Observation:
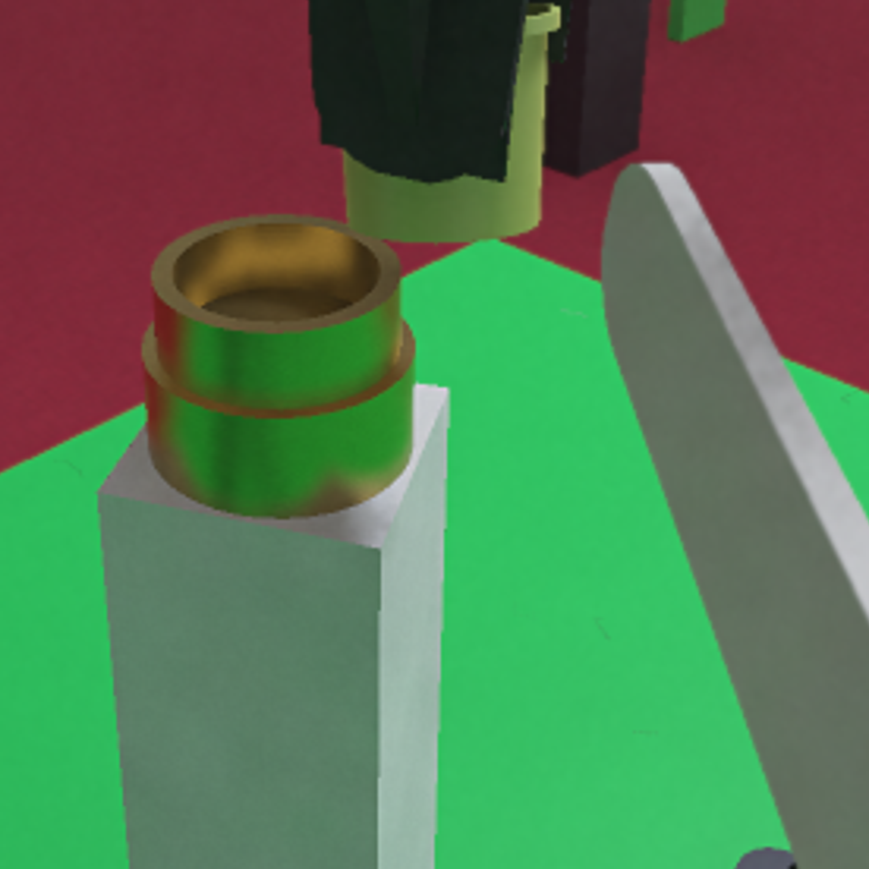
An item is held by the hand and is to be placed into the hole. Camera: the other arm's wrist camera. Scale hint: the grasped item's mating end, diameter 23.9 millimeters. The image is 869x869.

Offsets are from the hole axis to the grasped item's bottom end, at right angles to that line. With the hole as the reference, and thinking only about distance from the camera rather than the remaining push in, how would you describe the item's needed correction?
Further from the camera

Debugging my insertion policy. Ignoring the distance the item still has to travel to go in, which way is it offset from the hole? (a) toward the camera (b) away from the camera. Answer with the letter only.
a

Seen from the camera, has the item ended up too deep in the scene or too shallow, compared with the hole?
Too shallow

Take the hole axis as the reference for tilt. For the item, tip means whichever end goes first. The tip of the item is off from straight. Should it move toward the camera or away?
away

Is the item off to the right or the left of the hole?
It's off to the right.

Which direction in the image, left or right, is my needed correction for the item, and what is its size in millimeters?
Left, 22 mm
